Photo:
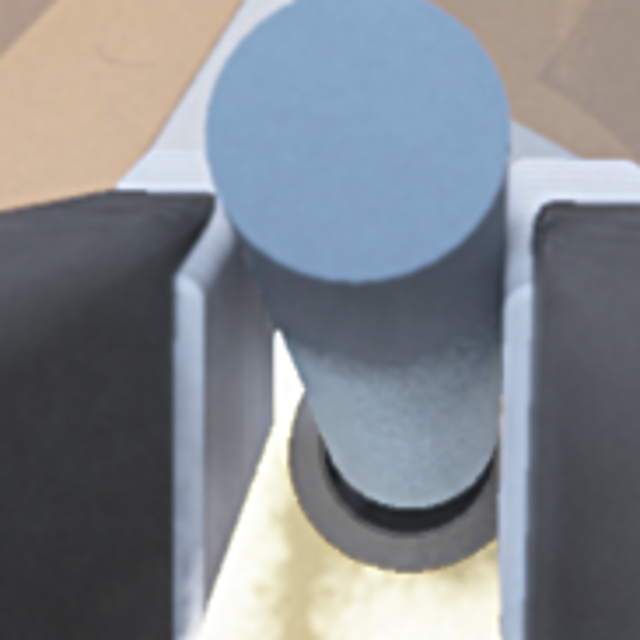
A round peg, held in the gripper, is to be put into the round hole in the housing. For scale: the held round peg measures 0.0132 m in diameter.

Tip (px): [411, 419]
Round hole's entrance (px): [409, 447]
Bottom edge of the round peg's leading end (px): [410, 507]
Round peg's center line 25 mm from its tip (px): [399, 357]
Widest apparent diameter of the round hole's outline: 170 px
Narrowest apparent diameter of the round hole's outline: 168 px
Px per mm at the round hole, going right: 12.4
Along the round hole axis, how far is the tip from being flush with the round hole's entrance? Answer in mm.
Can't tell exactly when looking along the axis: roughly 0 to 19 mm. A look from the side would help.
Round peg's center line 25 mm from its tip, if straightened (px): [414, 357]
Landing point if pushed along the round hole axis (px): [409, 448]
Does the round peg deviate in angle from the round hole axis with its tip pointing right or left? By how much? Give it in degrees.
2° right
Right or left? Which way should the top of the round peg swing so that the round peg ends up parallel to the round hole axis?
Right
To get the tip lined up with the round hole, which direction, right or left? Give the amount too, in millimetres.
0.0 mm
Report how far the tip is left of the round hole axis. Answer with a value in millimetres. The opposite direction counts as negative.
0.0
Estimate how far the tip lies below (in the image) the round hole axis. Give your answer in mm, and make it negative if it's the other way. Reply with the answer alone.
0.1
